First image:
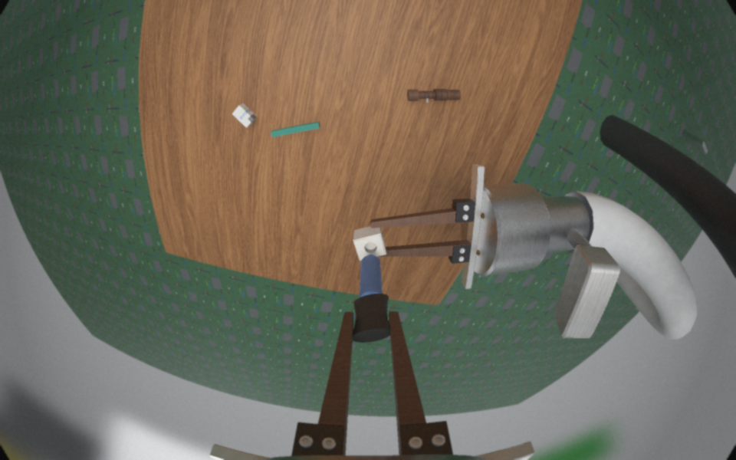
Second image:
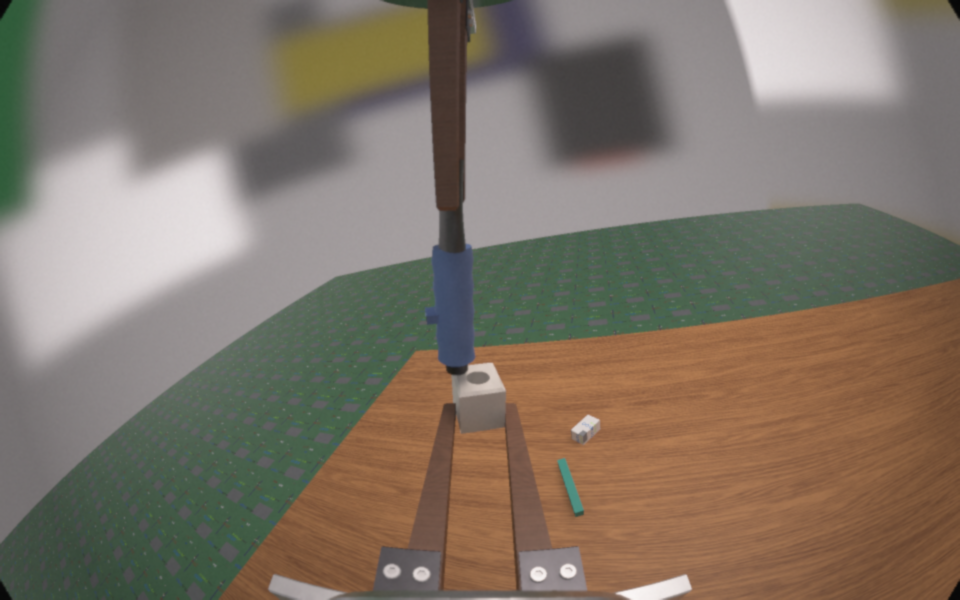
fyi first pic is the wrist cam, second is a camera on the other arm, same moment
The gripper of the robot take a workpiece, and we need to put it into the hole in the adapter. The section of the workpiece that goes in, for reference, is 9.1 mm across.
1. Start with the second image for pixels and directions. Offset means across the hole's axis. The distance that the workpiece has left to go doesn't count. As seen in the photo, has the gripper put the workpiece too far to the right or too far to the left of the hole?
It has put it too far to the left.
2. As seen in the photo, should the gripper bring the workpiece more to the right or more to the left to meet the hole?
It should bring it more to the right.
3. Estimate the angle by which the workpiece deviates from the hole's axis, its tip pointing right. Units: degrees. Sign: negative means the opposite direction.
0
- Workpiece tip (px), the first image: (370, 259)
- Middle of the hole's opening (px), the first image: (370, 247)
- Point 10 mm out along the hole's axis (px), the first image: (370, 253)
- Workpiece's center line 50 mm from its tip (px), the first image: (371, 300)
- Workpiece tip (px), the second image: (457, 369)
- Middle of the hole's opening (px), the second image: (478, 377)
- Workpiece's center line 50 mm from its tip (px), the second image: (452, 246)
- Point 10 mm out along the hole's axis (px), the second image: (477, 356)
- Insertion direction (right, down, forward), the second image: [0.01, 0.93, 0.36]
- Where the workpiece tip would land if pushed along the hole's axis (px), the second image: (457, 377)
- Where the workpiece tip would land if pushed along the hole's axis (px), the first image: (370, 257)
